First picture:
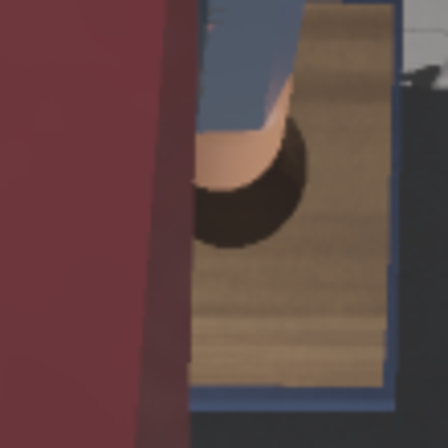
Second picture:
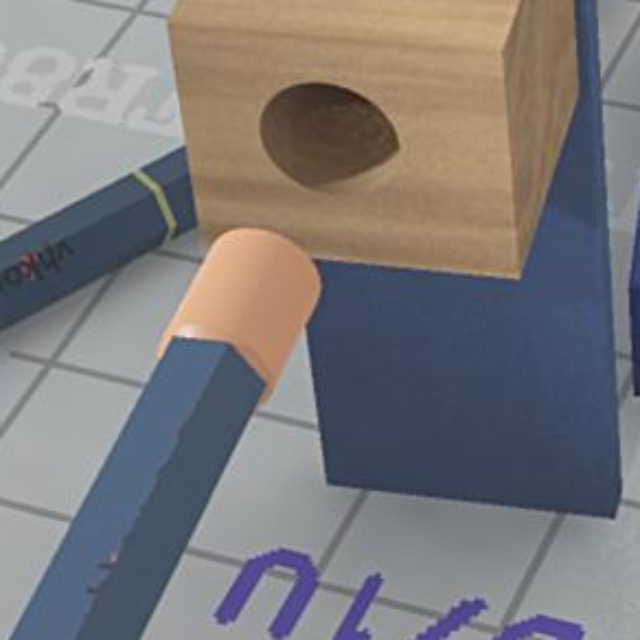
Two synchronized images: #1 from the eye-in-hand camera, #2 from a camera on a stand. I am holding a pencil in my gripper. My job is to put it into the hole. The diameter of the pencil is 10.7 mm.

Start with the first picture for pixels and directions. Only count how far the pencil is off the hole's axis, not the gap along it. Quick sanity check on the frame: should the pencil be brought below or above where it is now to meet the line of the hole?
Above
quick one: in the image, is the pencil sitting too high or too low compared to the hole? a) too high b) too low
b
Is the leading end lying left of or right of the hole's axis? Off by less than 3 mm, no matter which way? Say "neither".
neither
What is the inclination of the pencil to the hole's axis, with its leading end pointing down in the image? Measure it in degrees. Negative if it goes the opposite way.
1
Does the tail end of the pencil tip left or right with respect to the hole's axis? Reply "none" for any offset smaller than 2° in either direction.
Right
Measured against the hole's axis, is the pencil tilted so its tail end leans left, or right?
Right
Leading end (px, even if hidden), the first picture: (222, 128)
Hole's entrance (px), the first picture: (234, 168)
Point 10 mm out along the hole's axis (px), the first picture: (231, 137)
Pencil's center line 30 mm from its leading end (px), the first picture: (236, 10)
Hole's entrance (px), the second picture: (329, 139)
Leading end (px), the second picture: (268, 266)
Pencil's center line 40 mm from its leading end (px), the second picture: (101, 588)
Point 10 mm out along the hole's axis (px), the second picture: (302, 206)
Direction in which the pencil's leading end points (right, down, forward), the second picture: [0.30, -0.61, 0.73]
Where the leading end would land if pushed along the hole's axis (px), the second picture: (329, 120)
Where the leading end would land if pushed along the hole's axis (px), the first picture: (230, 195)
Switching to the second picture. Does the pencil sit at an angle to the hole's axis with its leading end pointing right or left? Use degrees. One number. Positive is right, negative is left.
4
